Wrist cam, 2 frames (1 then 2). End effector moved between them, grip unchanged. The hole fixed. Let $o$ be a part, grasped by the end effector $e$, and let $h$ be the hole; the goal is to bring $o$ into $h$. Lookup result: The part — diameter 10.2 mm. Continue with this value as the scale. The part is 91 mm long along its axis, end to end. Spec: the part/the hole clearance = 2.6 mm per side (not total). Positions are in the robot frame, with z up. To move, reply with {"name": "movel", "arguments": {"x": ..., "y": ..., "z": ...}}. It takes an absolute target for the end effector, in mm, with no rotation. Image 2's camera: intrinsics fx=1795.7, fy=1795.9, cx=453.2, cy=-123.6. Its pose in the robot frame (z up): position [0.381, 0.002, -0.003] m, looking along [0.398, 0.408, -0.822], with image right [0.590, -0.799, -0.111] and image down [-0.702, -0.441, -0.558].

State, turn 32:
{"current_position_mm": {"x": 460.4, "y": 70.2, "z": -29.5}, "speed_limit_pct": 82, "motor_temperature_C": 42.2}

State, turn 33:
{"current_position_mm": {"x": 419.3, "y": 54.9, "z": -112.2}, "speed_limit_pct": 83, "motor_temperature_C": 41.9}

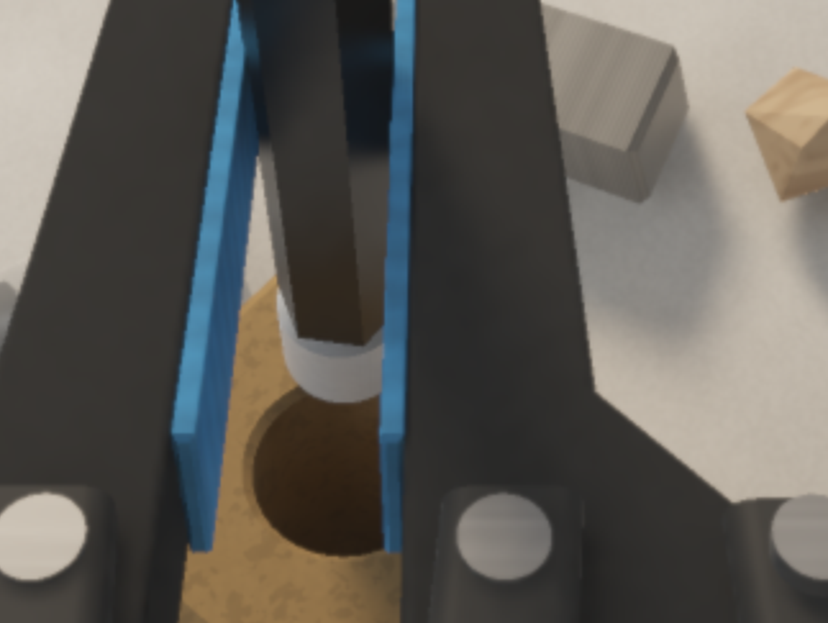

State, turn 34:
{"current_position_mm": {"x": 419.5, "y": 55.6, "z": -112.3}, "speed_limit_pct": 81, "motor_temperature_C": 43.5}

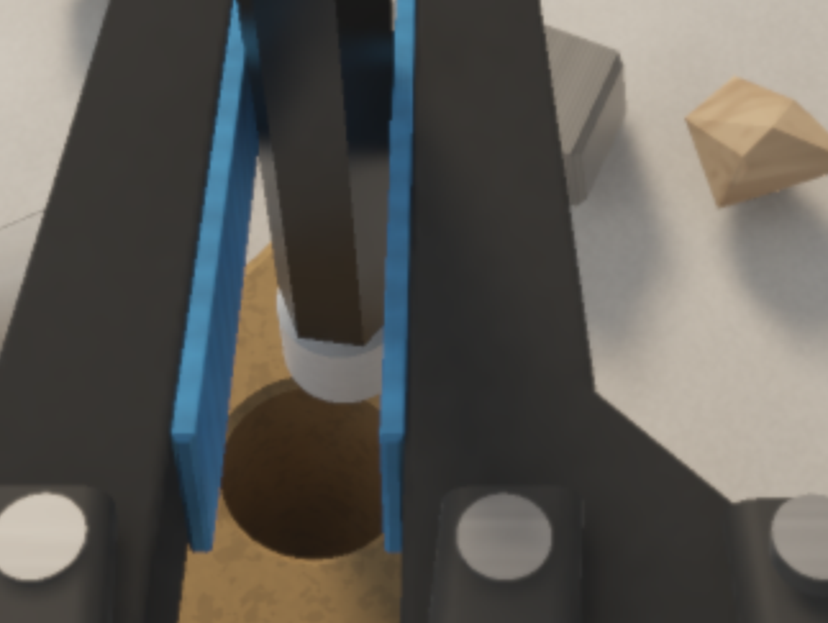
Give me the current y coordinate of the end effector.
55.6
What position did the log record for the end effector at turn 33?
{"x": 419.3, "y": 54.9, "z": -112.2}
